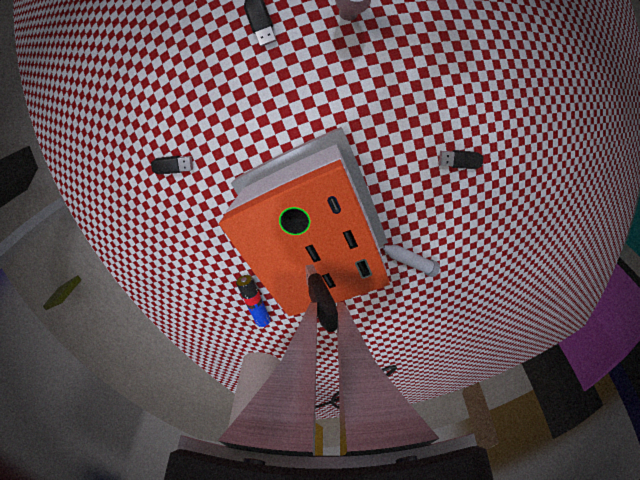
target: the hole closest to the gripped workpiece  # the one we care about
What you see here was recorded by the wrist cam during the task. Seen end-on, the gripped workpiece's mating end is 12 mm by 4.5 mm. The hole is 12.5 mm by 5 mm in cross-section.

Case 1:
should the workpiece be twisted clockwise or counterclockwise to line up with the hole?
counterclockwise

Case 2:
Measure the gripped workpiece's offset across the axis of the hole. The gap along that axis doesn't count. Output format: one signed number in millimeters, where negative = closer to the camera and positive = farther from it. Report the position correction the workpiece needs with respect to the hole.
-7

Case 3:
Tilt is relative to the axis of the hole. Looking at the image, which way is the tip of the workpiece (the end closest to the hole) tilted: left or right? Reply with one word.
left

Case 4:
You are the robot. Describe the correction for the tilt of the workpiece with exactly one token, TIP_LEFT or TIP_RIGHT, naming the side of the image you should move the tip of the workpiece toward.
TIP_RIGHT

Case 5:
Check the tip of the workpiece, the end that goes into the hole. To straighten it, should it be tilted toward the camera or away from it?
Toward the camera

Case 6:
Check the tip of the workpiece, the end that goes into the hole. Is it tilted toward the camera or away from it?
Away from it

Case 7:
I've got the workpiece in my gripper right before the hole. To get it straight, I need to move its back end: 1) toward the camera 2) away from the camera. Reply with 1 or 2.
2

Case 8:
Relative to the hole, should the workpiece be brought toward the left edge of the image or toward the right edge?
It should be brought toward the right edge.
